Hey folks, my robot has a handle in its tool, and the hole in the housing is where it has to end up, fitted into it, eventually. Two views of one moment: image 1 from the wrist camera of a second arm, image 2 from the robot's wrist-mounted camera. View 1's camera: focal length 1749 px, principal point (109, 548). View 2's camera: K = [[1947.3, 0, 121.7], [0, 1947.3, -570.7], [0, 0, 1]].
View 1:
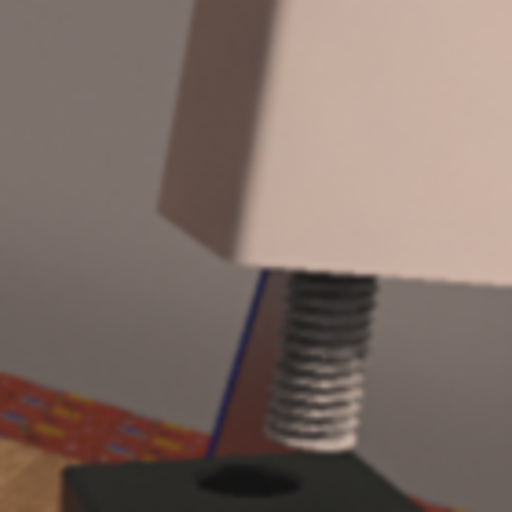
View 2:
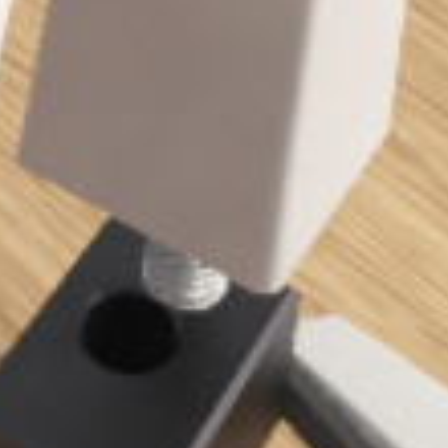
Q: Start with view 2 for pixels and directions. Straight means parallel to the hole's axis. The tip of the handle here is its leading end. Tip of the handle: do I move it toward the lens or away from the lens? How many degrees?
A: Away from the lens, 5°
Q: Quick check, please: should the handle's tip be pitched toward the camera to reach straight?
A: No
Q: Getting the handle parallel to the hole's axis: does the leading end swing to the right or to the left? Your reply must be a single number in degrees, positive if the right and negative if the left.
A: 3
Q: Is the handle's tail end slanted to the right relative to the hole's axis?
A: Yes
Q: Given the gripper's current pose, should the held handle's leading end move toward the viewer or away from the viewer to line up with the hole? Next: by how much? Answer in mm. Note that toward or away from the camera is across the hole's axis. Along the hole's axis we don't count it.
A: 3 mm toward
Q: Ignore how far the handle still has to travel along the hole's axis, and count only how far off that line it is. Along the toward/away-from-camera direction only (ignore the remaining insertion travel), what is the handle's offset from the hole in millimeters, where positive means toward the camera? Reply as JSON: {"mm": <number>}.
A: {"mm": -3}
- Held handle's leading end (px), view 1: (308, 439)
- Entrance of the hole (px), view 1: (248, 480)
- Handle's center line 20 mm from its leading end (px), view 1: (344, 201)
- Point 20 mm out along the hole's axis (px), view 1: (255, 248)
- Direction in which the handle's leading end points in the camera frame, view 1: [-0.11, 0.94, 0.32]
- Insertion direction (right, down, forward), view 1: [0.00, 0.95, 0.33]
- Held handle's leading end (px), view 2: (183, 278)
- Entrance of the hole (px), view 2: (129, 328)
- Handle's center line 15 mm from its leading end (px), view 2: (204, 151)
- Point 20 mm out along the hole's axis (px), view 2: (140, 174)
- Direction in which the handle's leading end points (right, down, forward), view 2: [-0.11, 0.92, 0.38]
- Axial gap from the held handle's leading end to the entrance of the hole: 4 mm
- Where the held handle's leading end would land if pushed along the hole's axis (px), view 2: (181, 309)
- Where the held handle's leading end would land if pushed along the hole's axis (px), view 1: (306, 487)
